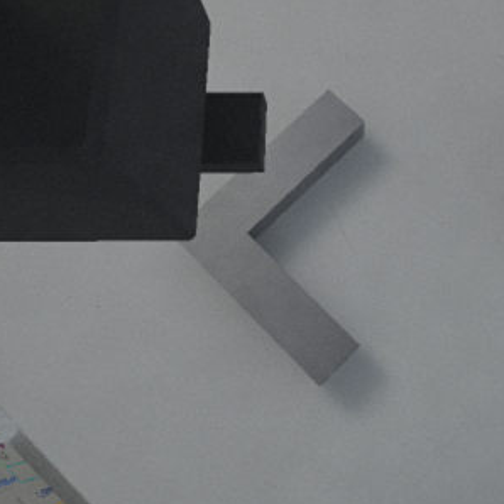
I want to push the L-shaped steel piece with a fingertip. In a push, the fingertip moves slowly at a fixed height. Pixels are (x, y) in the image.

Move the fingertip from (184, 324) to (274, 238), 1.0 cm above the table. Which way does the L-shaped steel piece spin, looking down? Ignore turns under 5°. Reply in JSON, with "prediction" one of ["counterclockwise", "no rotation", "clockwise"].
{"prediction": "no rotation"}
